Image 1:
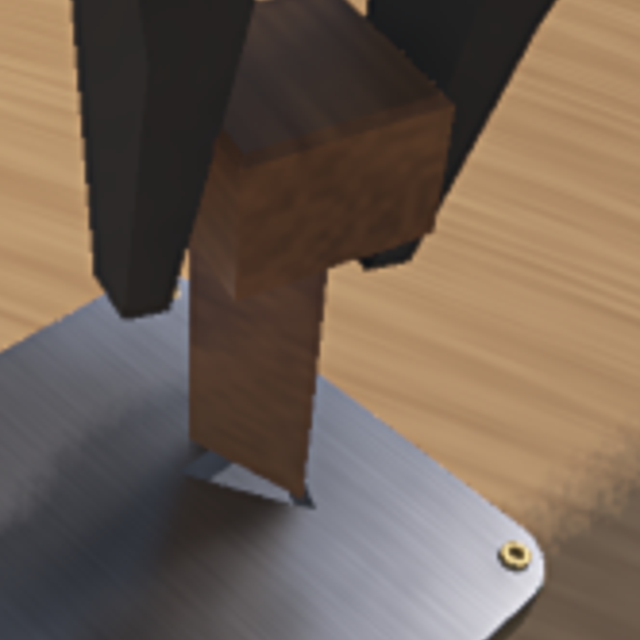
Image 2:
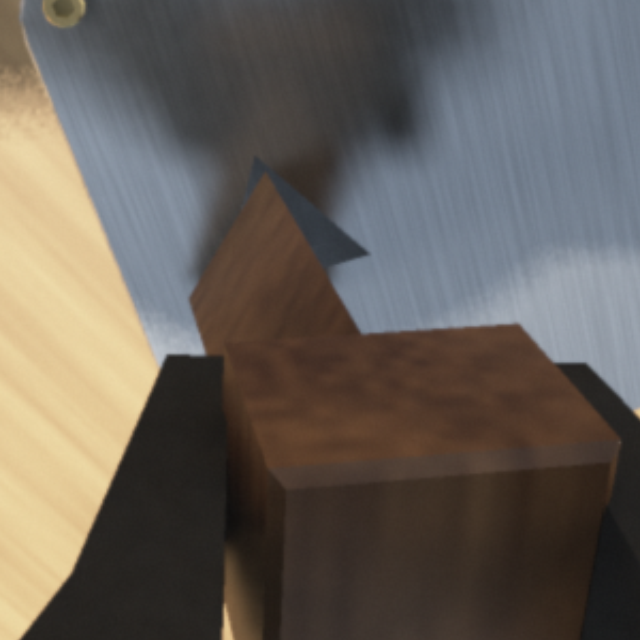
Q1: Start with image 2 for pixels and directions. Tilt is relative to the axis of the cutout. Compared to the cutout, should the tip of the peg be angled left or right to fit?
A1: Right.
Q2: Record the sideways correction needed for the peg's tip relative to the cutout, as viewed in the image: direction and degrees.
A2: Right, 8°
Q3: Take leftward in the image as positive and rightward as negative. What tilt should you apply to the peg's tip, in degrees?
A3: -8°
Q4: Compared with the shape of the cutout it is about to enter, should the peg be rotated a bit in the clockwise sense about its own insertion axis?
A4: No
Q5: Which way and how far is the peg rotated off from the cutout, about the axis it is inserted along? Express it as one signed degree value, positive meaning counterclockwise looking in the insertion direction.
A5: -18°
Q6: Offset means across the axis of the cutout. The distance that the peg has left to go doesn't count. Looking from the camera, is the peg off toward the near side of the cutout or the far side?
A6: Far side
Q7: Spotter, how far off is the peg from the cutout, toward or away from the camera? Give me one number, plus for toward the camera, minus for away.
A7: -1.2 mm
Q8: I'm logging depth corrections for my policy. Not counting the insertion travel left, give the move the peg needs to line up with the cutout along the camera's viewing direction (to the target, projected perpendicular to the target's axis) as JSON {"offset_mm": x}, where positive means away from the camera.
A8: {"offset_mm": -1.2}
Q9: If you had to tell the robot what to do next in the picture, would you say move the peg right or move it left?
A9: I'd say move it right.
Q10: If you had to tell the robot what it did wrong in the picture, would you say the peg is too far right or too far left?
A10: I'd say it's too far left.
